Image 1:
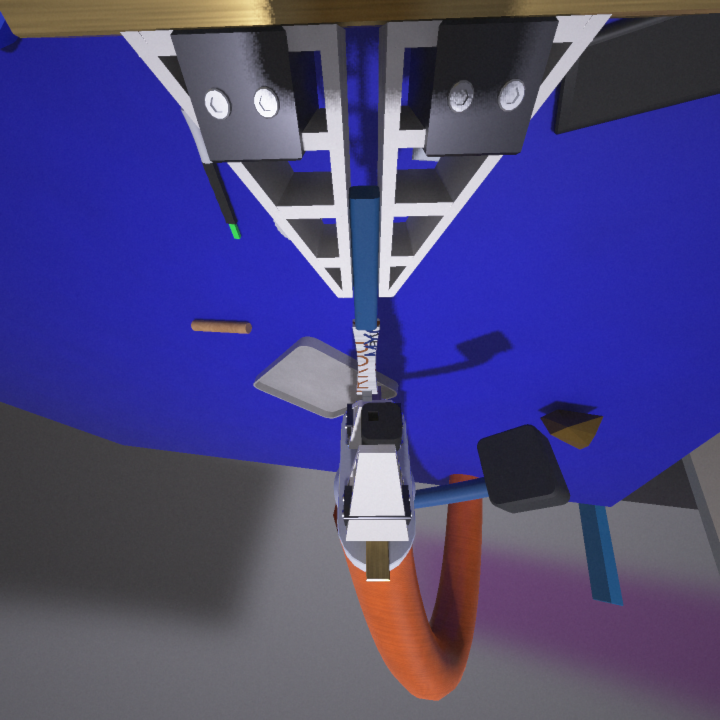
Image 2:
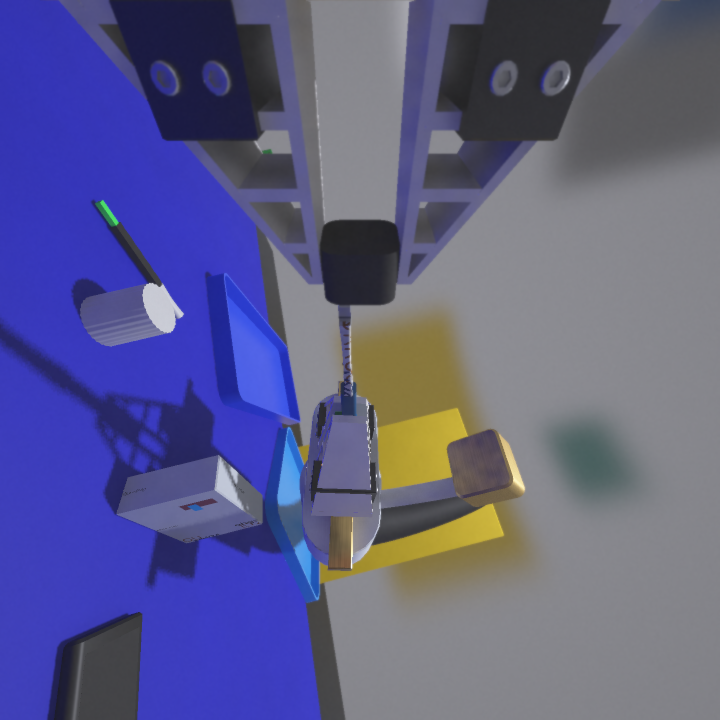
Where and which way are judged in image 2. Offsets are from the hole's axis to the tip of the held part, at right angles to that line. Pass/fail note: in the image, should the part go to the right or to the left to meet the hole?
To the right

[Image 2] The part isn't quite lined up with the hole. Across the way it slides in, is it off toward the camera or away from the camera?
away
